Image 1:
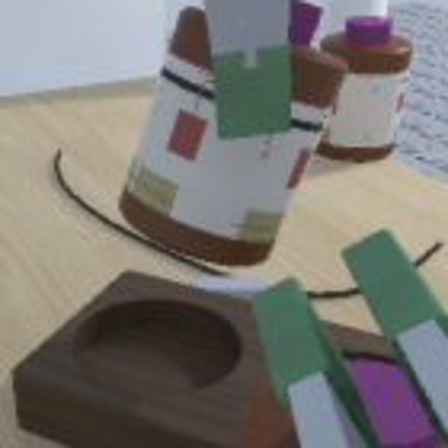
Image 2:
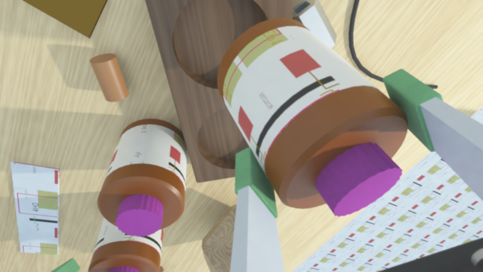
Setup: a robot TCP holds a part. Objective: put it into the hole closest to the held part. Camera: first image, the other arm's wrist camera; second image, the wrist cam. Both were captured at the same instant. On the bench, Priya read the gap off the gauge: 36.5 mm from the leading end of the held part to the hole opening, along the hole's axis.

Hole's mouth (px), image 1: (156, 342)
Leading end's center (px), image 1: (192, 233)
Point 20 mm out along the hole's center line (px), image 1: (157, 295)
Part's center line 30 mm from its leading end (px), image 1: (221, 153)
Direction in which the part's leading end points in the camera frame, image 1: [-0.30, 0.86, 0.41]
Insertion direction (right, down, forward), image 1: [0.01, 0.84, 0.54]
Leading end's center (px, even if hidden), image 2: (265, 68)
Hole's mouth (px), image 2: (223, 44)
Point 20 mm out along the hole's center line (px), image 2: (226, 56)
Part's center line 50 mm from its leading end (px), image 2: (317, 132)
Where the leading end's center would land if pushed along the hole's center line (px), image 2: (254, 45)
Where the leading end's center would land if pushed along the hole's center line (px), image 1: (188, 319)
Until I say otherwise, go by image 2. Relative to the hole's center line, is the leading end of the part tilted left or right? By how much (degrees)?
Left, 11.4°
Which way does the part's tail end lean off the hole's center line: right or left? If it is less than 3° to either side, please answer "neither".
Right
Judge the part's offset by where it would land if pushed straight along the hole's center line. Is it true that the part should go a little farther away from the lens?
No
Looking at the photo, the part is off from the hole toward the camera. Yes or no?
No
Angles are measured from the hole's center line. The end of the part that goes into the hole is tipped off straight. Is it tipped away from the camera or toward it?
toward
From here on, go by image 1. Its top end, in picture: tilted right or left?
right
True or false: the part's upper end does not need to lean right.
true
